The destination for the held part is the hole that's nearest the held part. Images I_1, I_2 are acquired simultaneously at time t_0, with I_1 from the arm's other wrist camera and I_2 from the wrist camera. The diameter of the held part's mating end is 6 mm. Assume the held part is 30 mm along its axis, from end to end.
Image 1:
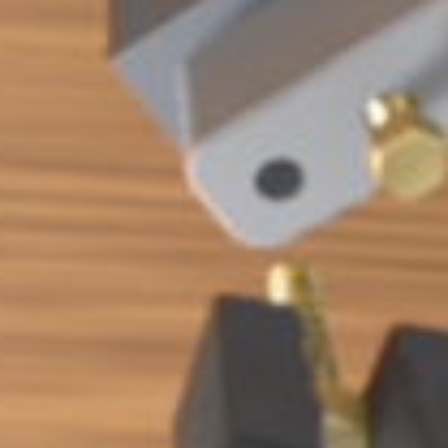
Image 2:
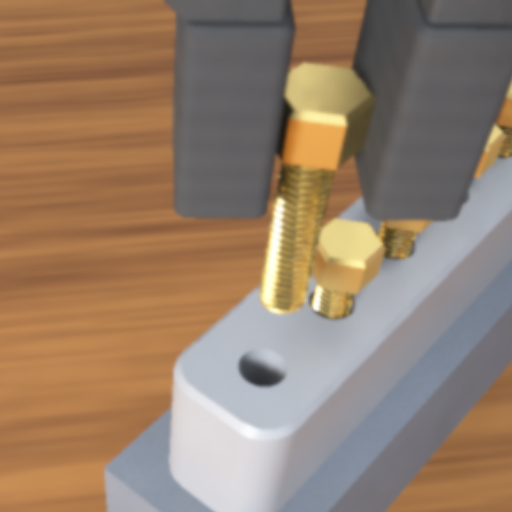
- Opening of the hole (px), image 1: (279, 180)
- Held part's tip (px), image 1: (291, 277)
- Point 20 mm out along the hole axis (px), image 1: (298, 271)
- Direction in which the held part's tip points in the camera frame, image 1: [-0.04, -0.50, 0.86]
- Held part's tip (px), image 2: (282, 297)
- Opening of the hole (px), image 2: (262, 367)
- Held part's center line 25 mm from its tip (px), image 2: (315, 128)
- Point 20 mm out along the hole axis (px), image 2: (281, 268)
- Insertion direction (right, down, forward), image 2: [0.00, 0.58, 0.82]
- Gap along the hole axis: 17.6 mm
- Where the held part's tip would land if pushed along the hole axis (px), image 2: (265, 382)
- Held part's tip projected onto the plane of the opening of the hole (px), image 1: (275, 196)
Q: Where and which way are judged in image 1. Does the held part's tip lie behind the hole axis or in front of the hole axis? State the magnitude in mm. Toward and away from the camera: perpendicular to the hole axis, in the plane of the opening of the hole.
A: Behind, 2.6 mm
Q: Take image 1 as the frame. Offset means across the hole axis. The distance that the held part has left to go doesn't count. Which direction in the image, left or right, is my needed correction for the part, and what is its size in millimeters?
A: Right, 1.1 mm
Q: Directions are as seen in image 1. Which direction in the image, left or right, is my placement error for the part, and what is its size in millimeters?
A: Left, 1.1 mm
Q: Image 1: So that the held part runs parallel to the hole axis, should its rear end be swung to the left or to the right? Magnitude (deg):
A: 0 degrees
